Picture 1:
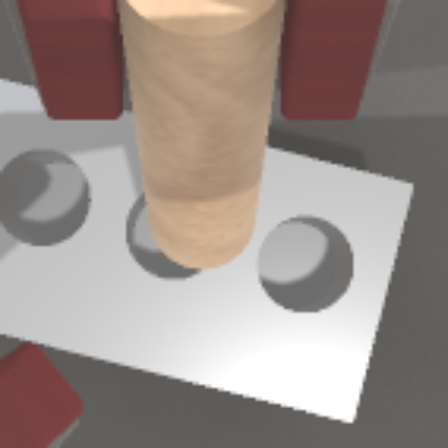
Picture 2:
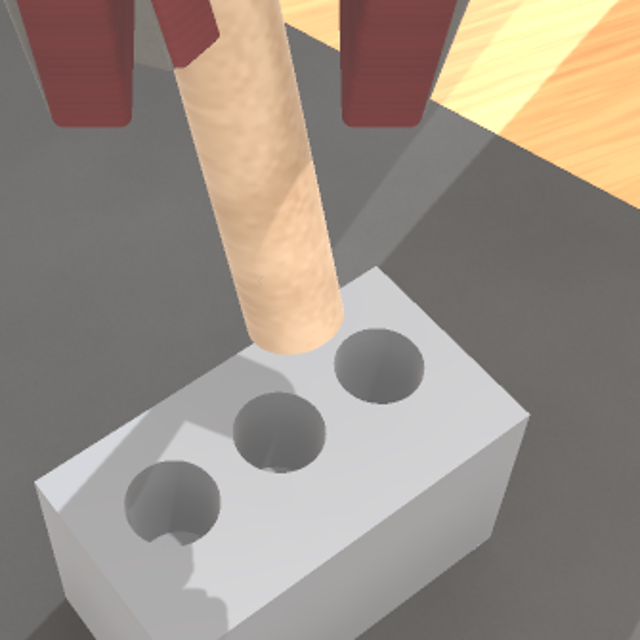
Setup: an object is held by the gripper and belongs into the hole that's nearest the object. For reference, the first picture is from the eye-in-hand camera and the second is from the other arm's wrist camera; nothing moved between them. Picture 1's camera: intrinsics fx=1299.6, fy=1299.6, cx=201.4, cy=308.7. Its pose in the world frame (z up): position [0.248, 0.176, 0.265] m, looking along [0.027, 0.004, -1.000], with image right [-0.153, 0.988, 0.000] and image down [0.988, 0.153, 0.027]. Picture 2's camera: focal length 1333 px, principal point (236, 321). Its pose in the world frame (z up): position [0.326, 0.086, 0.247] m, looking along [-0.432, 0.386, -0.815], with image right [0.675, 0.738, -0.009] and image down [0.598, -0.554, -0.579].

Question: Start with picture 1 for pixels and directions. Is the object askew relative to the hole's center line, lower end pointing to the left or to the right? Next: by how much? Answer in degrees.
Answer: 0°

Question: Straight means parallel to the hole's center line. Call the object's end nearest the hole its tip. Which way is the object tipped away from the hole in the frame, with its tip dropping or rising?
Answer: dropping

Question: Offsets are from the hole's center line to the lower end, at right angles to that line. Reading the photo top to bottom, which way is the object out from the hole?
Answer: Toward the top

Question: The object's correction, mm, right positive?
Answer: -4.7 mm

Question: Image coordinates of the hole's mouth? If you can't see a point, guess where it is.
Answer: (173, 231)

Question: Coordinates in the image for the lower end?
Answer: (202, 217)

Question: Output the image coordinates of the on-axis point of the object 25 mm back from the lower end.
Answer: (202, 160)

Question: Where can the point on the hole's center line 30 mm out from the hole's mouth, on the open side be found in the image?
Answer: (169, 224)

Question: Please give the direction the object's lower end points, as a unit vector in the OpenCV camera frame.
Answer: [0.00, 0.22, 0.98]

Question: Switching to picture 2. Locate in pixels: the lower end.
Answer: (295, 318)

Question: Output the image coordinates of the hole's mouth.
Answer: (279, 431)

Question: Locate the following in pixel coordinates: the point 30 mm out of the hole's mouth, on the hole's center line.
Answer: (282, 332)

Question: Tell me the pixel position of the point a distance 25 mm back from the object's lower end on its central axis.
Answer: (265, 199)

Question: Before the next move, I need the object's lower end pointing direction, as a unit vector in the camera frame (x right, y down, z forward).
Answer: [0.20, 0.69, 0.70]

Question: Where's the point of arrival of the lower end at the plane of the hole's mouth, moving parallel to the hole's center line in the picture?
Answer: (290, 410)

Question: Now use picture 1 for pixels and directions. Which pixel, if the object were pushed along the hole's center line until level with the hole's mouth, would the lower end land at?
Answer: (202, 224)

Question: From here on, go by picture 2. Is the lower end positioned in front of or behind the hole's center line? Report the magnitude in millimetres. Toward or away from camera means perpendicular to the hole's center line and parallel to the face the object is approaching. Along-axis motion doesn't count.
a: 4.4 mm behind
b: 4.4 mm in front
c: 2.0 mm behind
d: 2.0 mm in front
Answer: a

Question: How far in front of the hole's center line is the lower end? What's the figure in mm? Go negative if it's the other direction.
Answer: -4.4
